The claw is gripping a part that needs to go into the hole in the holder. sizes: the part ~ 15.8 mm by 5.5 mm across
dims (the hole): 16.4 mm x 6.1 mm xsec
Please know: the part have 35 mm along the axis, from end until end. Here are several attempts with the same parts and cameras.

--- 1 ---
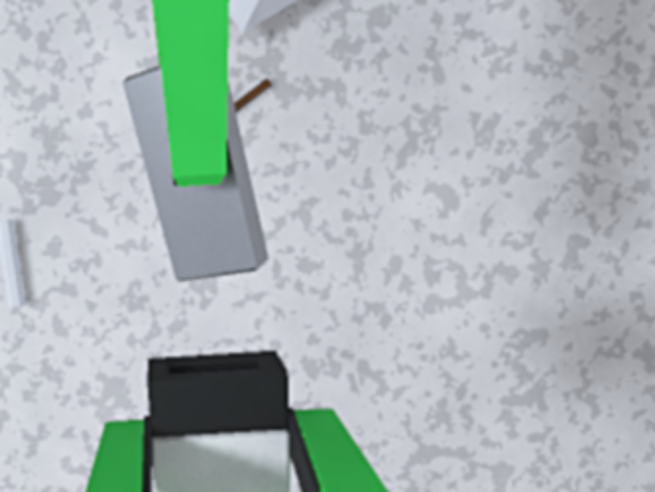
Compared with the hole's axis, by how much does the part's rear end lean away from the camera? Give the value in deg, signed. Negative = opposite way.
-2

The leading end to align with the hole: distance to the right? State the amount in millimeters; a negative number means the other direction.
-2

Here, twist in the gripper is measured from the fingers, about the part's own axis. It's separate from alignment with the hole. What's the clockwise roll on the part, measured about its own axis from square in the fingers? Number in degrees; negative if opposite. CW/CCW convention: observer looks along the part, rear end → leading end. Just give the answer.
31

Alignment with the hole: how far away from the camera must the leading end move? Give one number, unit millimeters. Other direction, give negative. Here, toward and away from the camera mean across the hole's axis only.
0
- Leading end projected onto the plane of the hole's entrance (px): (225, 364)
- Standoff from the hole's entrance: 17 mm

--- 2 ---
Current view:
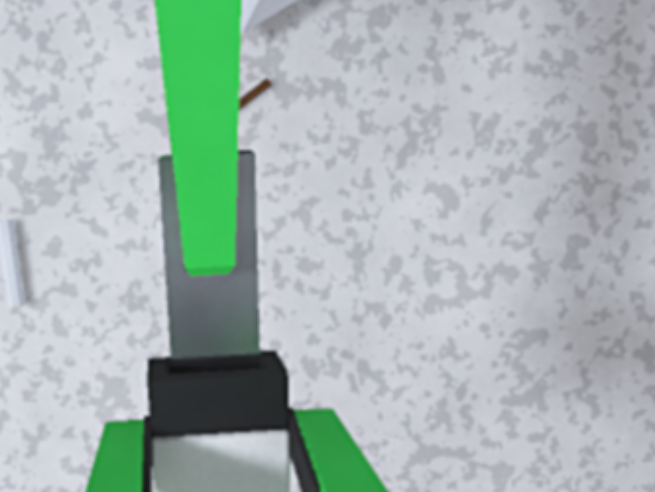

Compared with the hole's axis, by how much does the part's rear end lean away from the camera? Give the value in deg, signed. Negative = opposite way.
0

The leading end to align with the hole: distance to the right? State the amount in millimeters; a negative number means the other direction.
0

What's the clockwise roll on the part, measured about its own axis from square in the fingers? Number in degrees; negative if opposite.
0

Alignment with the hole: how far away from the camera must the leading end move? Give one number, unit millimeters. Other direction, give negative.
0
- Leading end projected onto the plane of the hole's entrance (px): (214, 365)
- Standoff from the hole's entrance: 2 mm

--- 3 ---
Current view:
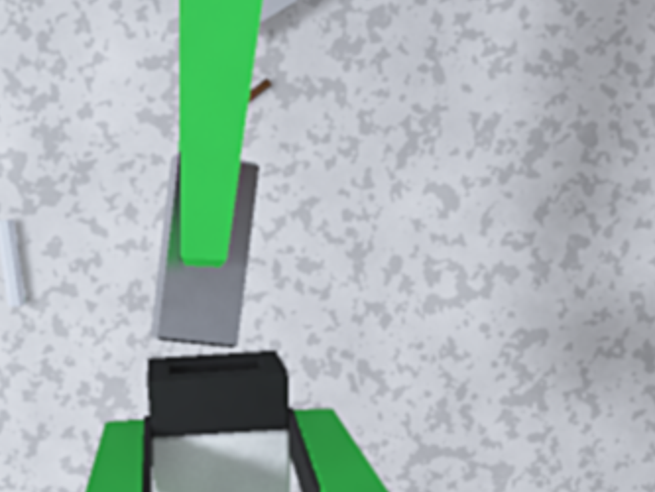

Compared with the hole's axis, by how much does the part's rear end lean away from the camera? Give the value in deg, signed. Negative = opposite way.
13

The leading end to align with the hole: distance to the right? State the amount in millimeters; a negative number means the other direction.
4

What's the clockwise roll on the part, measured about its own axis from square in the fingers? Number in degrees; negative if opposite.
-13

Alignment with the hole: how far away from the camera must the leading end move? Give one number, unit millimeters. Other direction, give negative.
-7
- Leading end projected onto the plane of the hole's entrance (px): (194, 354)
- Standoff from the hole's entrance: 2 mm

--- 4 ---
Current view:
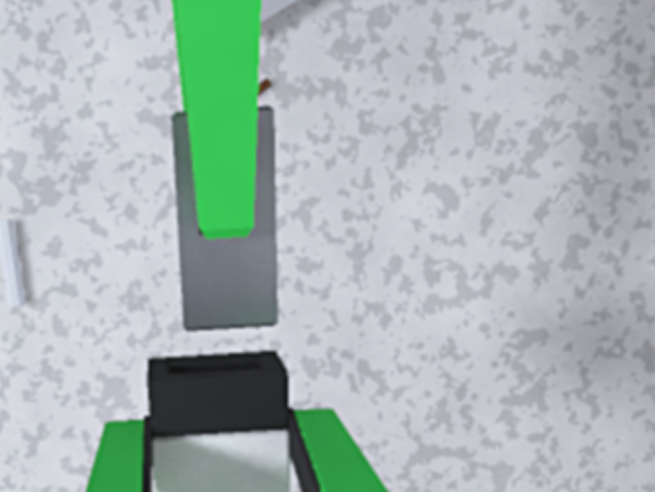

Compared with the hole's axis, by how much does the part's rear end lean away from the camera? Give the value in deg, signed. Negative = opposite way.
0

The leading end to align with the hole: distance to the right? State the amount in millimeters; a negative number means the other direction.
-3

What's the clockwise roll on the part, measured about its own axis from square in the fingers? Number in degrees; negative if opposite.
0

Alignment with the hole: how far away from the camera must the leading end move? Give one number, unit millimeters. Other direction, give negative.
4
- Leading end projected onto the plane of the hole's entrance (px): (231, 371)
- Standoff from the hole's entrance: 8 mm

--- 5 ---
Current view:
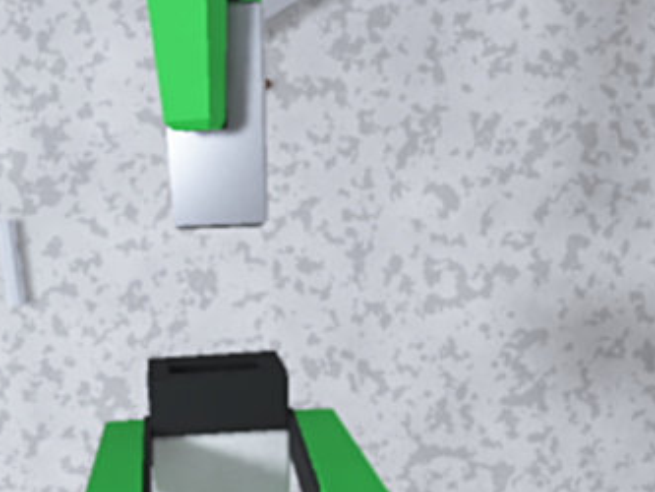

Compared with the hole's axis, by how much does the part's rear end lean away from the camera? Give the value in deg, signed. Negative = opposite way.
0

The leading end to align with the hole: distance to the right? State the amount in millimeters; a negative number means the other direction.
-2

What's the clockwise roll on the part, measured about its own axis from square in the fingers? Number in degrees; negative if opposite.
-10

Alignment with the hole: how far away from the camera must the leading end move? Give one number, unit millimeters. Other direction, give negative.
-4
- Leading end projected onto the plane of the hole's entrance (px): (226, 358)
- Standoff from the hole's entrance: 24 mm

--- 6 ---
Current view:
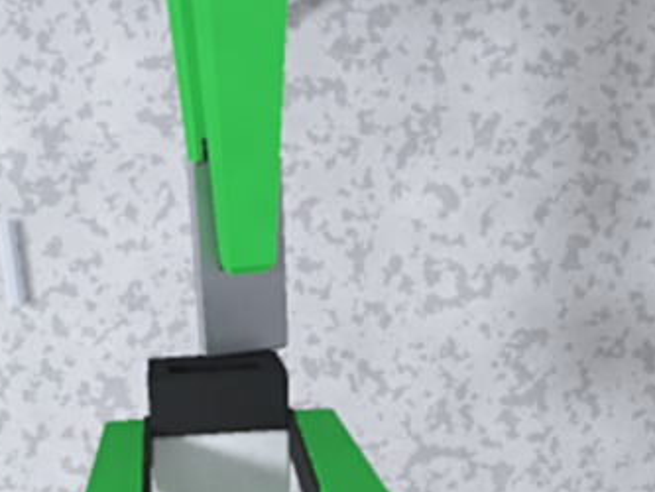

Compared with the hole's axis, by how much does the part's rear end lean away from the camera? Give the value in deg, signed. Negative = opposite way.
1

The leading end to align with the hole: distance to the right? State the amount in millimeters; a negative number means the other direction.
-5

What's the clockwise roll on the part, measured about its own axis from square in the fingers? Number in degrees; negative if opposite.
0

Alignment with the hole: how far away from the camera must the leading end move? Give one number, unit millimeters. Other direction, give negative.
-6
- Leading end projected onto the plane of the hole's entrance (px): (243, 353)
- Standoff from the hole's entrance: 1 mm

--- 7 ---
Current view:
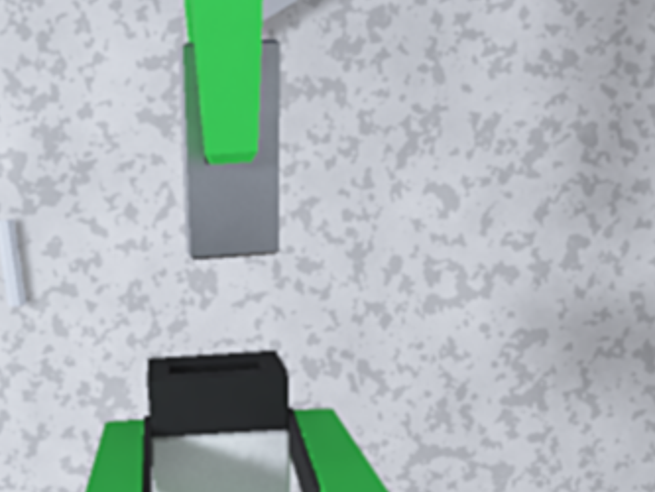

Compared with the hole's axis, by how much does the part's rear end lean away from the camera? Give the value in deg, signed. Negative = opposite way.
-2

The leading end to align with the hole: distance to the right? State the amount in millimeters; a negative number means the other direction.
-4

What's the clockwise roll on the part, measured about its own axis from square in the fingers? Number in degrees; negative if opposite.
-6

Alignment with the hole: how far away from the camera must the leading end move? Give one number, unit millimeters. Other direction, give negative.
-5
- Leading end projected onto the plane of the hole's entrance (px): (235, 356)
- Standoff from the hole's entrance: 19 mm

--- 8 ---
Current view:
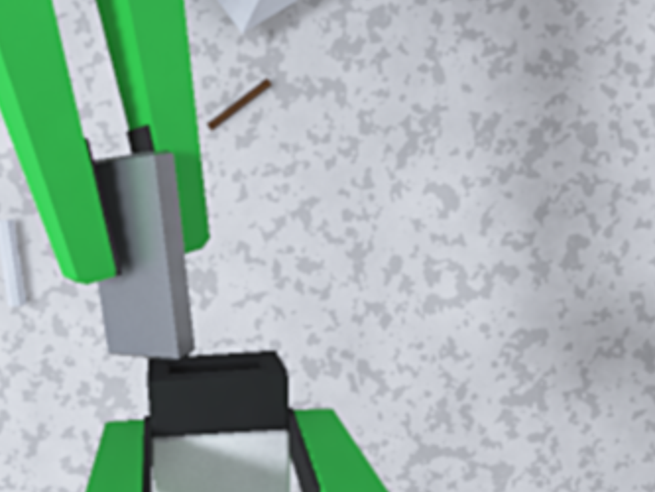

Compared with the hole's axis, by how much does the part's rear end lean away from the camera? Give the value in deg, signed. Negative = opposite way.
1

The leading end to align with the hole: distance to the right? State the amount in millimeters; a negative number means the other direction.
11

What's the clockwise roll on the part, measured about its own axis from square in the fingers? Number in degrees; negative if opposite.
-28

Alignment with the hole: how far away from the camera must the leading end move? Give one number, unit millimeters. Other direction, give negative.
-1
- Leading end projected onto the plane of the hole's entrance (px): (152, 366)
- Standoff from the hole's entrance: 2 mm
